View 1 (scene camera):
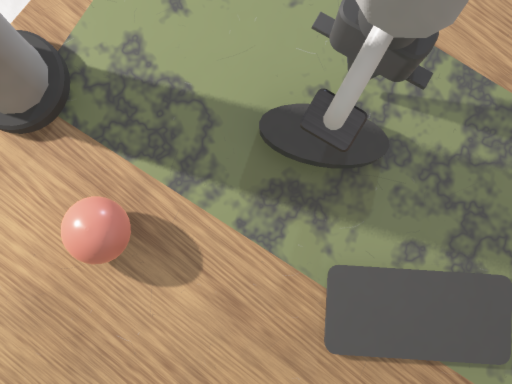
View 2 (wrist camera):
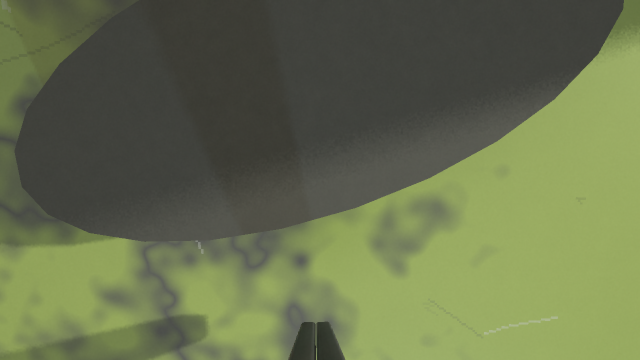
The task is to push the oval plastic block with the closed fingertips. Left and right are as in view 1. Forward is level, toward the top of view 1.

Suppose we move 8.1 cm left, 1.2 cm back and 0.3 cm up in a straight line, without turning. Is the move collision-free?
Yes.
